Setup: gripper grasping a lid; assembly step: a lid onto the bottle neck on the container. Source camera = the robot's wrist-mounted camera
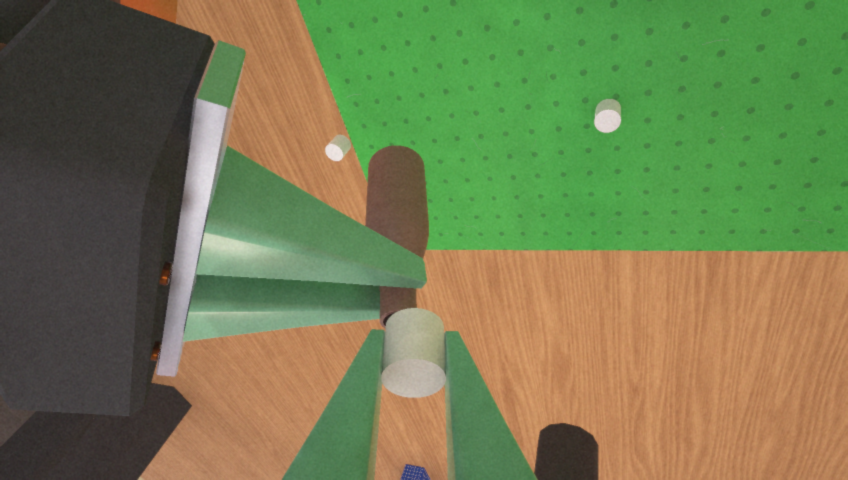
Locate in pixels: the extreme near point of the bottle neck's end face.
(398, 310)
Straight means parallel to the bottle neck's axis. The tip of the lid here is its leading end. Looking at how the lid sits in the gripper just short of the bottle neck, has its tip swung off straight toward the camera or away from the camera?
Its tip has swung 8° away from the camera.
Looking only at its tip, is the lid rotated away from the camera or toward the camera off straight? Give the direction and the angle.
Away from the camera, 8°
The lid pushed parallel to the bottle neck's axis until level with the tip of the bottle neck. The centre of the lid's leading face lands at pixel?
(414, 320)
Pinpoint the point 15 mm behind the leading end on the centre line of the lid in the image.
(413, 370)
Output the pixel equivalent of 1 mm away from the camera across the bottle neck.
1.9
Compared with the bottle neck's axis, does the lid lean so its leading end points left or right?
right
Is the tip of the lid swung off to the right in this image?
Yes.
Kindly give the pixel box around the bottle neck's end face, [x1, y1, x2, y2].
[379, 310, 417, 331]
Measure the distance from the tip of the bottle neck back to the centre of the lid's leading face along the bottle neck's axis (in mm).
2.4 mm
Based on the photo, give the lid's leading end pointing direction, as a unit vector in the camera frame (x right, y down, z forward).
[0.00, -0.62, 0.78]
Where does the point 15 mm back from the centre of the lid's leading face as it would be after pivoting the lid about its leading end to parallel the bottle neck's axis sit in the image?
(416, 374)
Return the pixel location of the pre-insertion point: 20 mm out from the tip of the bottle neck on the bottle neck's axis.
(399, 385)
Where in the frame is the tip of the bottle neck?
(398, 321)
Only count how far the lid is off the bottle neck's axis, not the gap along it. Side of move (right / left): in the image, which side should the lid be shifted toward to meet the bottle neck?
Left
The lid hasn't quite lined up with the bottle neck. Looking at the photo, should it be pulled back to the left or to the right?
It should be pulled back to the left.
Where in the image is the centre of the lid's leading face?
(414, 327)
